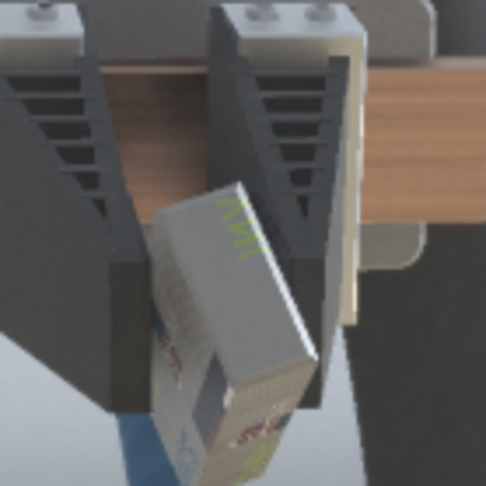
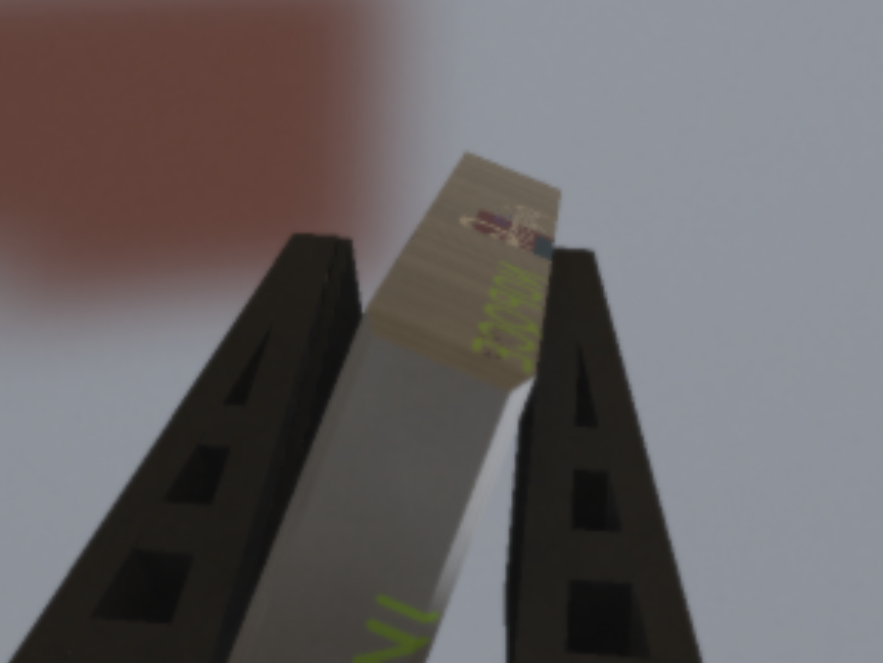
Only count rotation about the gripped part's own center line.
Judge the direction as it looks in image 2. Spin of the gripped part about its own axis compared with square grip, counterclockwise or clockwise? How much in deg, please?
18.9 degrees clockwise
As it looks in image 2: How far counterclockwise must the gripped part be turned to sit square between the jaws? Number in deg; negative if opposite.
18.9
